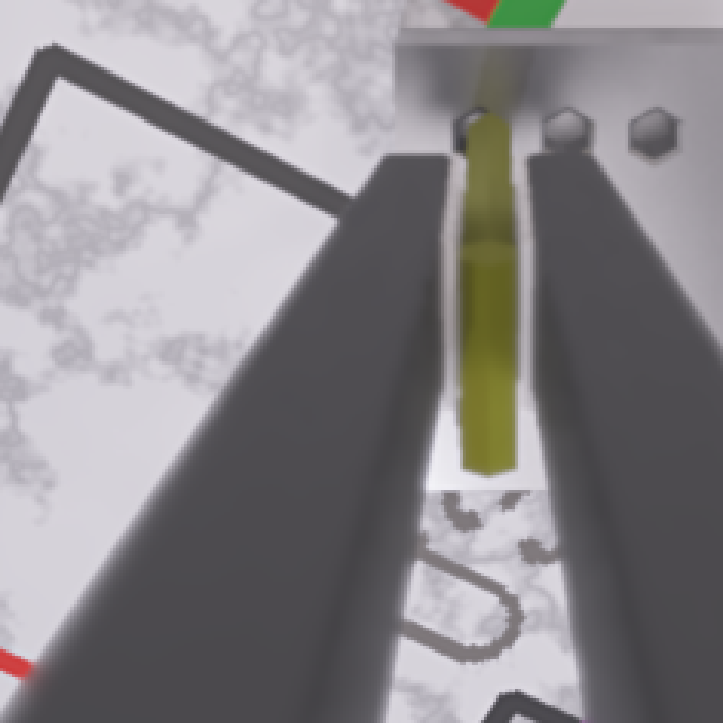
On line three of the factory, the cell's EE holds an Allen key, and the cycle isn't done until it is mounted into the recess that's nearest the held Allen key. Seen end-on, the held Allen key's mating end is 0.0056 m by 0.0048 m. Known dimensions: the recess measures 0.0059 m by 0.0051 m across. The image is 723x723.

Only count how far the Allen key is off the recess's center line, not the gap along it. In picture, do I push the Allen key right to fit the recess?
No
